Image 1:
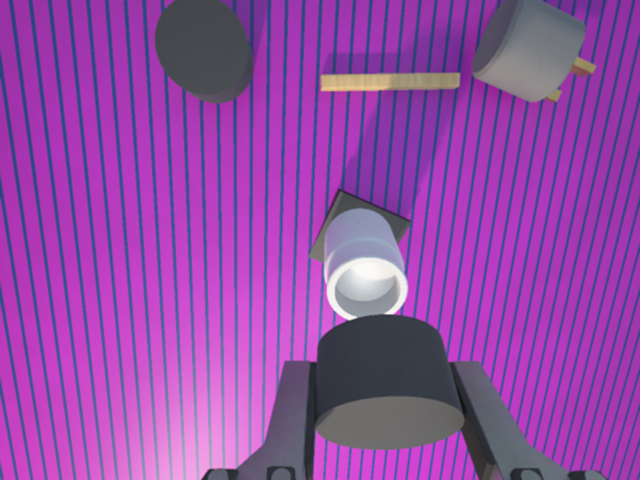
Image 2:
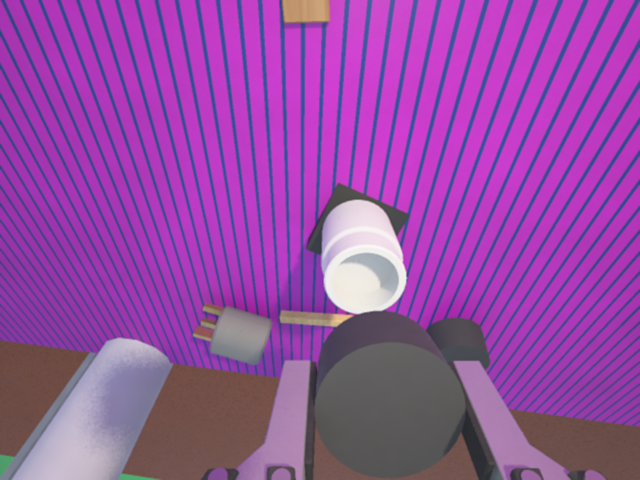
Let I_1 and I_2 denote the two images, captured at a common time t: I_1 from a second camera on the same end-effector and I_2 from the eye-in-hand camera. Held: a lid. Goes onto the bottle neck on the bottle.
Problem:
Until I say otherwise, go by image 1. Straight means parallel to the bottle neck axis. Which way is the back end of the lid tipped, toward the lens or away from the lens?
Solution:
Away from the lens
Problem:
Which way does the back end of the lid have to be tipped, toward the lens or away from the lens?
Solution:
Toward the lens
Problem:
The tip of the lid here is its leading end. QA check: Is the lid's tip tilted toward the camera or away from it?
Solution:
The tip is tilted 16.7° toward the camera.
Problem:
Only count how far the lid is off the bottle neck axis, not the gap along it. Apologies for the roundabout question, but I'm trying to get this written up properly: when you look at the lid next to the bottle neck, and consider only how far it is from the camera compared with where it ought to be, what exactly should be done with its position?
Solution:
Move it farther from the camera
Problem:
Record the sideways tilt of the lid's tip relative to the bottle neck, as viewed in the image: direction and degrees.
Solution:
Right, 3.0°
